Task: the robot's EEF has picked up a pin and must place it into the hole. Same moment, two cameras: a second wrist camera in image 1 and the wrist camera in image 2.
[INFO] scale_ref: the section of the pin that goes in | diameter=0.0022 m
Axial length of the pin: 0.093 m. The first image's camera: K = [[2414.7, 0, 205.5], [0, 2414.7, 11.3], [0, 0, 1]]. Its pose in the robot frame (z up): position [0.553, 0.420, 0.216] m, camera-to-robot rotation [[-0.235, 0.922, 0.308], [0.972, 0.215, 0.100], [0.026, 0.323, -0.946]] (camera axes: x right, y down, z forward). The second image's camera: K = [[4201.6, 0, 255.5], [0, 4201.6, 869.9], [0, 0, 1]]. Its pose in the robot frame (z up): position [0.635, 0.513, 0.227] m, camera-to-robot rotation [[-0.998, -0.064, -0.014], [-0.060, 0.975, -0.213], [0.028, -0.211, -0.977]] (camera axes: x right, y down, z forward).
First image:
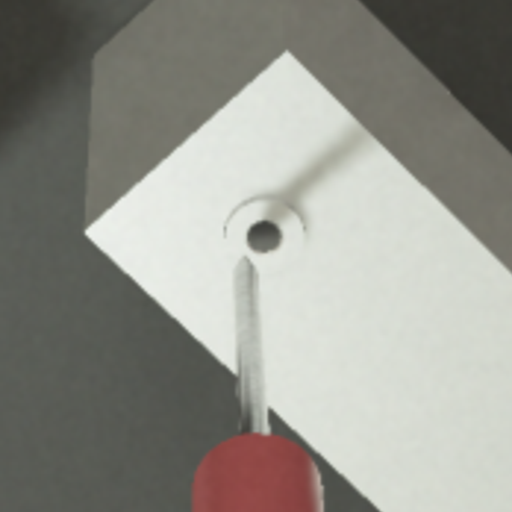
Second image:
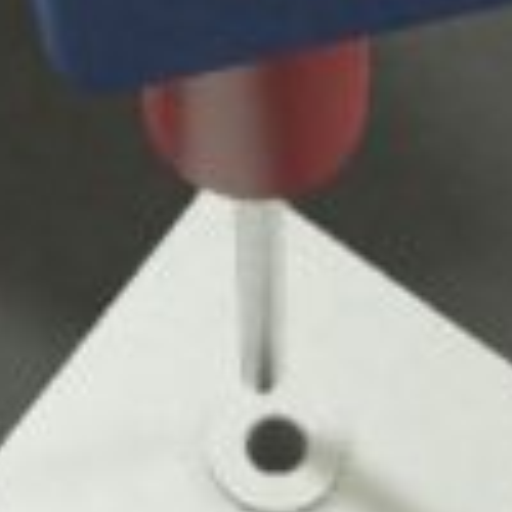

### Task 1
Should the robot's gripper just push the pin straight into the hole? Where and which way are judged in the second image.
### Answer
Not yet. Swing the pin's rear end 2° to the right, pivoting on its tip. Shift the pin 0.9 mm to the right and 1.7 mm toward the viewer. Then guide it straight in.
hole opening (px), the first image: (264, 237)
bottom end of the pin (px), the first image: (244, 256)
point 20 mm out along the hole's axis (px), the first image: (277, 345)
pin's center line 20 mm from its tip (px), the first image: (250, 375)
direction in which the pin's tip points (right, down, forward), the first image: [-0.01, -0.36, 0.93]
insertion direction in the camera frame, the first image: [-0.03, -0.32, 0.95]
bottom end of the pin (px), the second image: (263, 392)
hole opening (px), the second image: (276, 444)
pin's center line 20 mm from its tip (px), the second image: (259, 241)
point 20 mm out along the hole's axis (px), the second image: (291, 304)
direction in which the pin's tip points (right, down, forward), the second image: [0.01, 0.22, 0.98]
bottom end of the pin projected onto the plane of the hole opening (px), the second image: (261, 410)
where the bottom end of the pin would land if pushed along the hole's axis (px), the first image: (242, 242)
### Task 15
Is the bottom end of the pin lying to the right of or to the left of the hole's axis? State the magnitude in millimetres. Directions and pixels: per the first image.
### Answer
1.9 mm left
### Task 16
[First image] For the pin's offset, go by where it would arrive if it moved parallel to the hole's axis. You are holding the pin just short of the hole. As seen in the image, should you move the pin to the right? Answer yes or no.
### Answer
Yes
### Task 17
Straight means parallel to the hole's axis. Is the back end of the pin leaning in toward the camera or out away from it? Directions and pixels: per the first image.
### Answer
away
